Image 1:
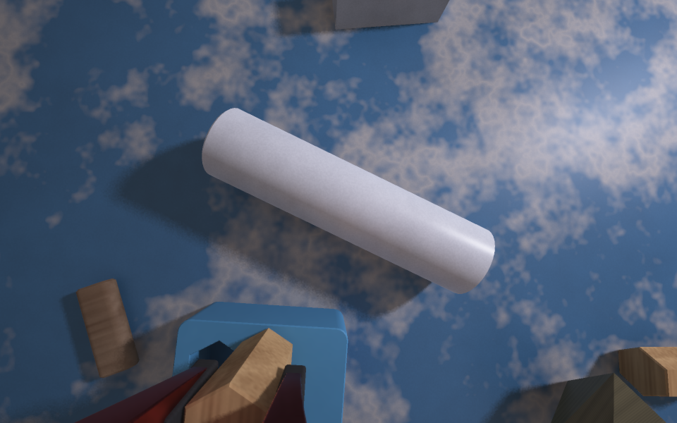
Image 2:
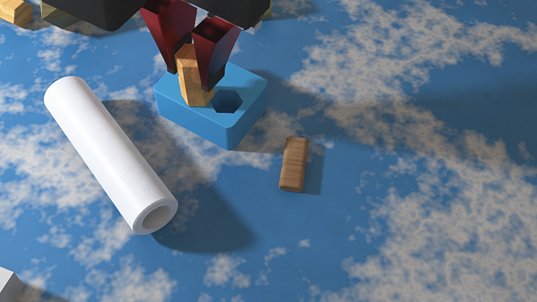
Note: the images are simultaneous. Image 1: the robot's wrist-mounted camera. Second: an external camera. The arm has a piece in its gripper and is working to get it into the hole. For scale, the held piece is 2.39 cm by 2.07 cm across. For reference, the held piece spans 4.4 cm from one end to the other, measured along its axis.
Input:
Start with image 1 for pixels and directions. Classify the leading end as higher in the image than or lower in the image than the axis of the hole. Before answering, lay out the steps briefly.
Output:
Leading end at (266, 358), hole at (215, 372)
Gap along the axis ≈ 0.7 mm
Pushed straight in, it lands at (266, 357)
Its miss has a component of 14.1 px toward the top of the picture
Scale that way ≈ 2.55 px/mm
Offset = 14.1 / 2.55 = 5.5 mm
Final answer: higher
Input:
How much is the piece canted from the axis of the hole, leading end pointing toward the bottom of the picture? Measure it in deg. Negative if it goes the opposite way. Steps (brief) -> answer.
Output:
Leading end at (266, 358)
30 mm back along its center line: (242, 402)
If it were straight, that would be at (243, 407)
The difference has a component of 5.2 px toward the top of the picture
At about 3.57 px/mm, that's 5.2 / 3.57 = 1.5 mm
Its tail end leans asin(1.5 / 30) = 3° that way, so its leading end points toward the bottom of the picture
Final answer: 3
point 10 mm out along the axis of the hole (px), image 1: (203, 387)
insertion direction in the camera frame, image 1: [-0.05, 0.08, 1.00]
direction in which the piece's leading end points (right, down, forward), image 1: [-0.04, 0.12, 0.99]
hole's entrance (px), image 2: (226, 101)
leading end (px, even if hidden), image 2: (197, 95)
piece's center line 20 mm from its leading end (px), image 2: (195, 77)
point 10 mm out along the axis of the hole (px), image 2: (225, 92)
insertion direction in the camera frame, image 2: [-0.02, 0.57, 0.82]
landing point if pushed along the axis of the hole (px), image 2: (198, 96)
